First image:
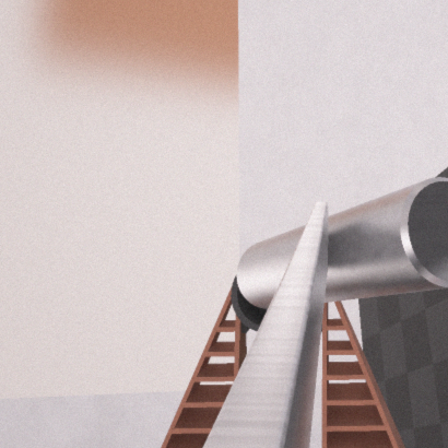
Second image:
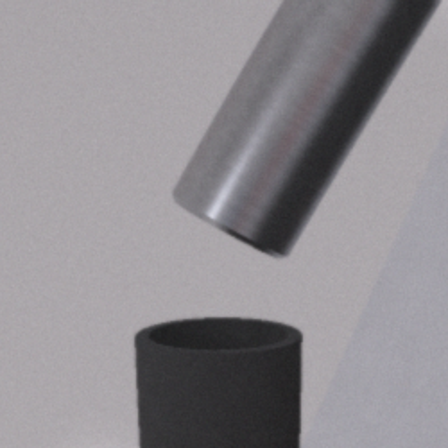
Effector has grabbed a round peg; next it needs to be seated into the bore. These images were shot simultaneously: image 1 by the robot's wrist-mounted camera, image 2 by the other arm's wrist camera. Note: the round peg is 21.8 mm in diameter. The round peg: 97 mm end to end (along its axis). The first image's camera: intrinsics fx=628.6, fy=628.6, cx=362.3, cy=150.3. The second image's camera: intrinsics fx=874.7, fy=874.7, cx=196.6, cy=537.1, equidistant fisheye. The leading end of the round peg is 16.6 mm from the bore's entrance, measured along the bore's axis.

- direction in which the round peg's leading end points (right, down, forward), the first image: [-0.49, 0.25, 0.83]
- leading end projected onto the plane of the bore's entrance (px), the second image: (228, 327)
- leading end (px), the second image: (227, 229)

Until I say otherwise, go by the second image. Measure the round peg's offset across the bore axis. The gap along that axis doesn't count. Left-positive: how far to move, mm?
1.7 mm

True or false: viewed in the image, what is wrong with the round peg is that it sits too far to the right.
True
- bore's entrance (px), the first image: (269, 292)
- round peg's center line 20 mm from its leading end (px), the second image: (287, 124)

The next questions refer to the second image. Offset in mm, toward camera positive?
-4.8 mm
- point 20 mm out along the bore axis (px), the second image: (216, 211)
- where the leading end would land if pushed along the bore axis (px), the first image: (275, 278)
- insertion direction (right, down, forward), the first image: [0.01, 0.28, 0.96]
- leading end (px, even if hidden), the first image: (268, 274)
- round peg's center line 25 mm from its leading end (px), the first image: (299, 267)
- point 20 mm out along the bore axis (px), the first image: (260, 288)
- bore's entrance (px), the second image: (218, 333)

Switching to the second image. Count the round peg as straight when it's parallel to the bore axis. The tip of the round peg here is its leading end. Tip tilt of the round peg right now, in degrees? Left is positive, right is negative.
+29.9°

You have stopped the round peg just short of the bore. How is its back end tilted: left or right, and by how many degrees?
Right, 29.9°

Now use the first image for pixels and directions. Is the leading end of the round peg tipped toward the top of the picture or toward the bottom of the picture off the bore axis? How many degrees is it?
down, 0.7°

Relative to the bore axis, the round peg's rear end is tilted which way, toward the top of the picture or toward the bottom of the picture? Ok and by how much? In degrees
up, 0.7°
